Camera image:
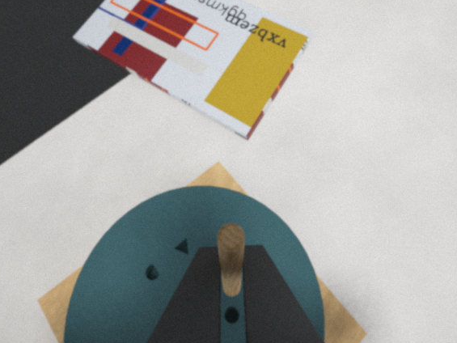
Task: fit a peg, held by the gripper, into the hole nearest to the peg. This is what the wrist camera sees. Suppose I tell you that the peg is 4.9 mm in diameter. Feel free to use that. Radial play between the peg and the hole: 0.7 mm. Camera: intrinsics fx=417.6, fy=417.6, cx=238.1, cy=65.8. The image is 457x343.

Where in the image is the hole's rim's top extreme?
[231, 306]
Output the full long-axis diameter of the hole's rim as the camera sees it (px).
17
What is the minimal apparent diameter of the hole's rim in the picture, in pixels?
15
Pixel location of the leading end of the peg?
[231, 286]
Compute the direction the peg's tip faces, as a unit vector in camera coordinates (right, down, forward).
[-0.01, 0.59, 0.81]
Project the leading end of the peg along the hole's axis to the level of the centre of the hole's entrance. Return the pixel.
[232, 316]
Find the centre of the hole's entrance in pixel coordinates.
[231, 315]
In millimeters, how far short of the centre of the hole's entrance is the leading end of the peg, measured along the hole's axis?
Unclear when looking along the axis: about 67 to 89 mm. A look from the side would settle it.
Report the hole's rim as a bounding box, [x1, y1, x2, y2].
[224, 306, 239, 323]
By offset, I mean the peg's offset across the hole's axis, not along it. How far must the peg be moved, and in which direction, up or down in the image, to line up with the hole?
0.7 mm up
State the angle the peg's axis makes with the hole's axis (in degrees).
0
